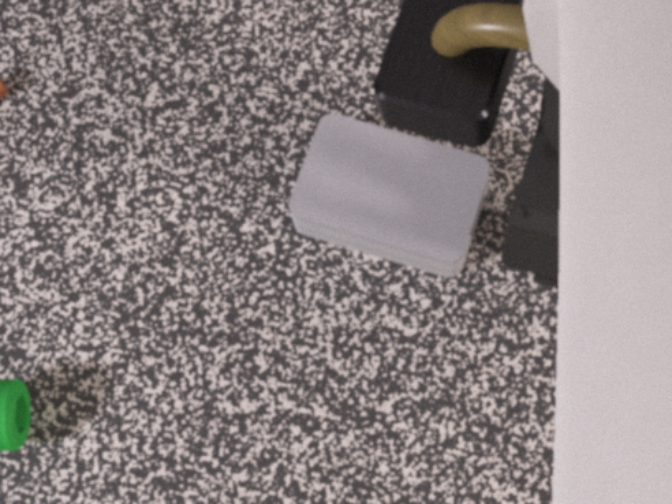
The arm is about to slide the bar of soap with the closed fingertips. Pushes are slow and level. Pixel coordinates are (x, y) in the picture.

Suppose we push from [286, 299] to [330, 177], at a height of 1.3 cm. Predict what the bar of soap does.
It slides, and turns clockwise by about 30° (seen from above).
